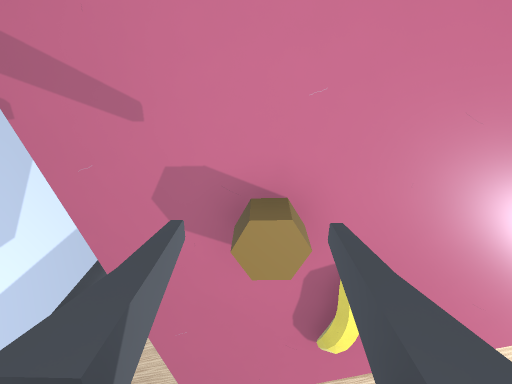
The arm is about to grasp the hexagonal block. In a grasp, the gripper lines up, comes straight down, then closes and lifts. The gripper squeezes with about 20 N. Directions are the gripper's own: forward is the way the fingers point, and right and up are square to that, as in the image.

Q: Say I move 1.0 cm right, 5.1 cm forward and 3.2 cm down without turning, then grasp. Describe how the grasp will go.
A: It's held firmly, and lifts cleanly.

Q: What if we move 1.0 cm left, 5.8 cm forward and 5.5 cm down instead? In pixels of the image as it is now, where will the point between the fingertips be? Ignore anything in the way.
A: (243, 251)

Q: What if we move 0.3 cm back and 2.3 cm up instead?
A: (257, 194)
